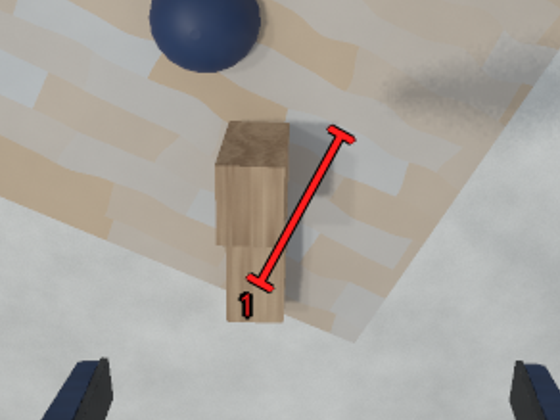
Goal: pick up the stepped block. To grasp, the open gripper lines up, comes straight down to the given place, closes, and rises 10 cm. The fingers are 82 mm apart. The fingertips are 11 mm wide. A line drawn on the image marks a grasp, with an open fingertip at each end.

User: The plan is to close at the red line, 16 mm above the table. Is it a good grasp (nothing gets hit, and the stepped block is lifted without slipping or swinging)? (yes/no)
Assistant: no
